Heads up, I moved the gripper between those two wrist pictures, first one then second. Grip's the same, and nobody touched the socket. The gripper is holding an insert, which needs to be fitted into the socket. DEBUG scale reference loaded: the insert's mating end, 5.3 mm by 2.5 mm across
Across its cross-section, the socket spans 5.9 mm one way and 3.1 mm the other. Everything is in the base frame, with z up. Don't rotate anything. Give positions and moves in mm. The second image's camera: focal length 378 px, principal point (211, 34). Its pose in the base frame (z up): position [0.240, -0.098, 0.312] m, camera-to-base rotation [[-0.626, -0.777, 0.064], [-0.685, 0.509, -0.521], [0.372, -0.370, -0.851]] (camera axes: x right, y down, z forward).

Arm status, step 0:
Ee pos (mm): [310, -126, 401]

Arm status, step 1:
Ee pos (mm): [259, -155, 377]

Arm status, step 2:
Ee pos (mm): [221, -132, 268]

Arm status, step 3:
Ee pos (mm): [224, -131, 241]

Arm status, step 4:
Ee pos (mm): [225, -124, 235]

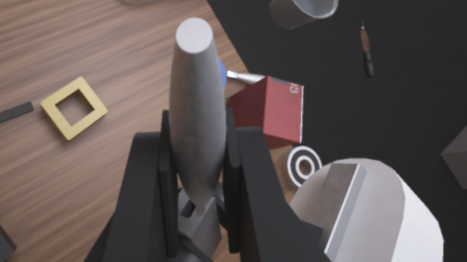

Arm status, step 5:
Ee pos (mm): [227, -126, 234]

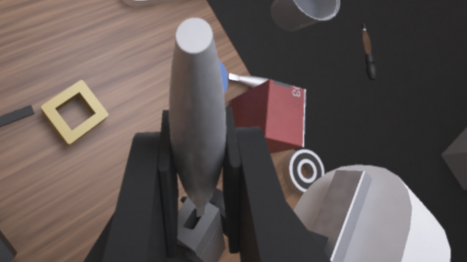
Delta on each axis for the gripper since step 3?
[3, 5, -7]
